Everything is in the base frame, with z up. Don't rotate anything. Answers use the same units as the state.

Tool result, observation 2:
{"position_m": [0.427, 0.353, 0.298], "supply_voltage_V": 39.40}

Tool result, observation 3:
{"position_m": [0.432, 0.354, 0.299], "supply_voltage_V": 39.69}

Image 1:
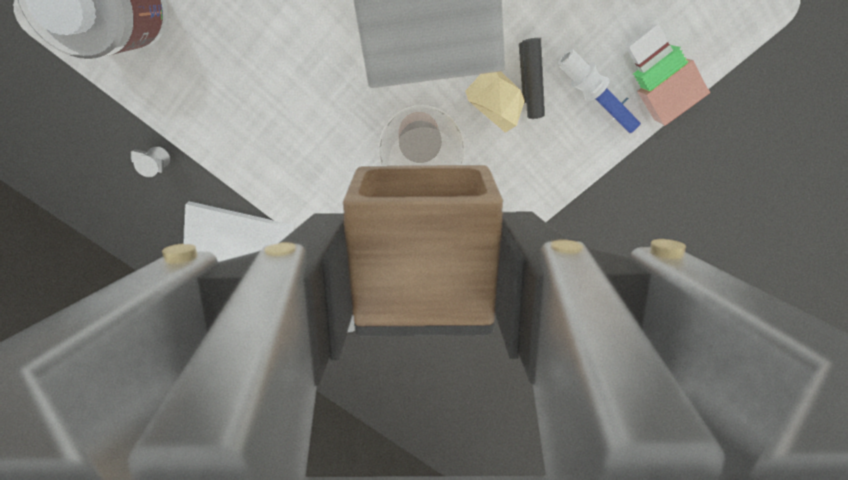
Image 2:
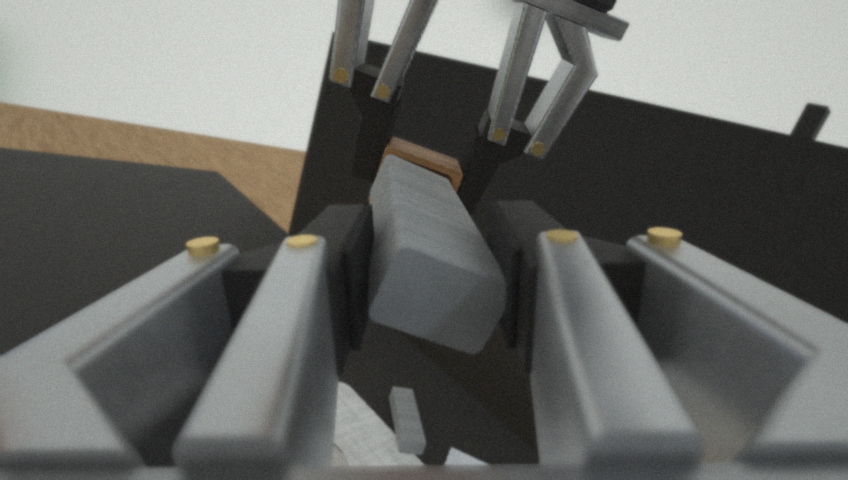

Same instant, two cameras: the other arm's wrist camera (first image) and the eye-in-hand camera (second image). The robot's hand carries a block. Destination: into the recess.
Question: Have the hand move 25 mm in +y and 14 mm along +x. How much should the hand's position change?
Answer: [0.014, 0.025, 0.000]
